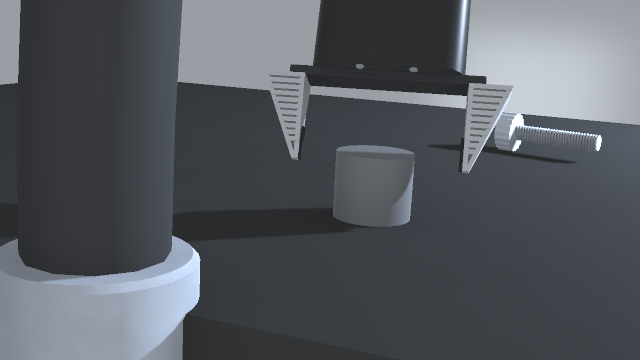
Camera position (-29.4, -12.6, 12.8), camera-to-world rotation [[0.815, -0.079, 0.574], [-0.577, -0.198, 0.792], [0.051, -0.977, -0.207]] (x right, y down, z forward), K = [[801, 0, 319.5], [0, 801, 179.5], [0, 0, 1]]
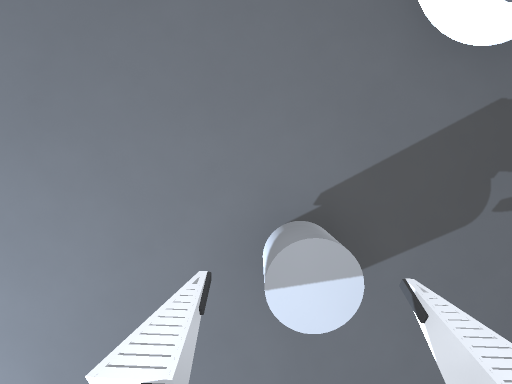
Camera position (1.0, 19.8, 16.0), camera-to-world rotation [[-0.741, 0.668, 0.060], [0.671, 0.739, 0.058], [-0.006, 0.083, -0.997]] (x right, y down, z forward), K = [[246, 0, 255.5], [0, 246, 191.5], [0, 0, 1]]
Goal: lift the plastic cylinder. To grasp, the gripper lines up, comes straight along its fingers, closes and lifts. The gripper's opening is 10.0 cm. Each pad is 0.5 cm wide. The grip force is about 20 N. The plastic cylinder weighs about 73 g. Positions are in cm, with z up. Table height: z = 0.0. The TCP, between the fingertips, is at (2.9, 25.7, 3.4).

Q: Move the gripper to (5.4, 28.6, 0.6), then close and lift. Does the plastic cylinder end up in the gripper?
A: No

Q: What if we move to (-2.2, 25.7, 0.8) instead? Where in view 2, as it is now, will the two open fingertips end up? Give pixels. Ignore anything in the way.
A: (279, 203) and (439, 209)
